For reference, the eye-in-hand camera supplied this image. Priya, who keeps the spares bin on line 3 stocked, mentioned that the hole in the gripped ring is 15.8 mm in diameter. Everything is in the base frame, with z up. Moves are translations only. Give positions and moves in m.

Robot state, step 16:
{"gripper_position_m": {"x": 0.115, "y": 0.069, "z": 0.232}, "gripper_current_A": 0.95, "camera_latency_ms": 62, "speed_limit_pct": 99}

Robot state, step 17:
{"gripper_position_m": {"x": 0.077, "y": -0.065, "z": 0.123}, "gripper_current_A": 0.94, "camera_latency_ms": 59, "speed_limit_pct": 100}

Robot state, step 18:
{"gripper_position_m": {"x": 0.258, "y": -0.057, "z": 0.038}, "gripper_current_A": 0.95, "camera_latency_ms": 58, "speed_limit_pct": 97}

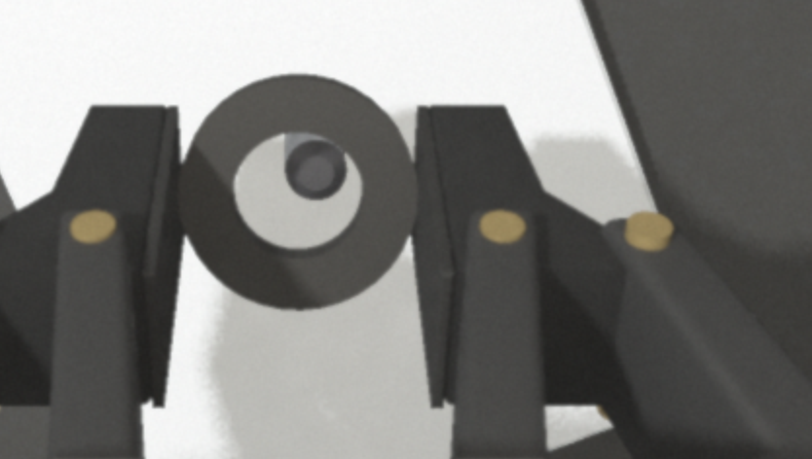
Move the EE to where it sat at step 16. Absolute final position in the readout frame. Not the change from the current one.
{"x": 0.115, "y": 0.069, "z": 0.232}
